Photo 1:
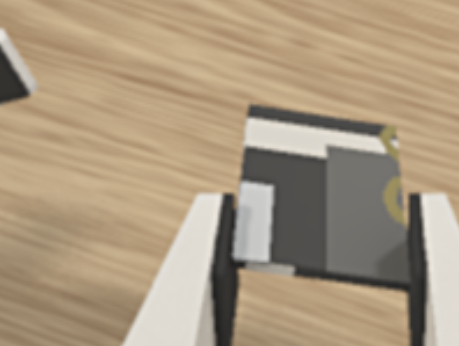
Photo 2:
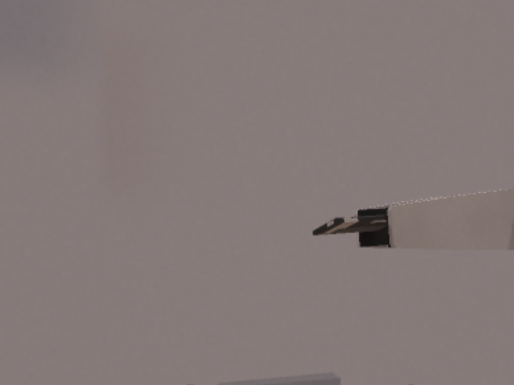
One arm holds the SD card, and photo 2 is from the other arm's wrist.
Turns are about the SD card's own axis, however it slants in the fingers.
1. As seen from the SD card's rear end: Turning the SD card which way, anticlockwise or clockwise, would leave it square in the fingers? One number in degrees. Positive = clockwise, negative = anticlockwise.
-12
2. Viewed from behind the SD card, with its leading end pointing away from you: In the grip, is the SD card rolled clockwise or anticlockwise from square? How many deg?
12 degrees clockwise
